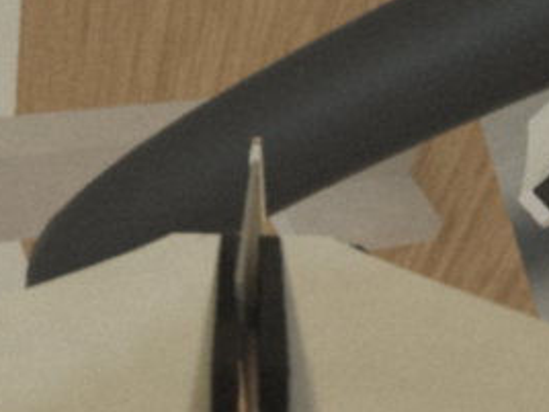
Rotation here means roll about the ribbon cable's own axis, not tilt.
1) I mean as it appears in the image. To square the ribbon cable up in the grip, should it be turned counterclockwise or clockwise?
clockwise
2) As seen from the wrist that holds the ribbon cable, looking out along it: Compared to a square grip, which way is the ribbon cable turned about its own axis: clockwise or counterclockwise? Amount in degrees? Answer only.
counterclockwise, 4.8°
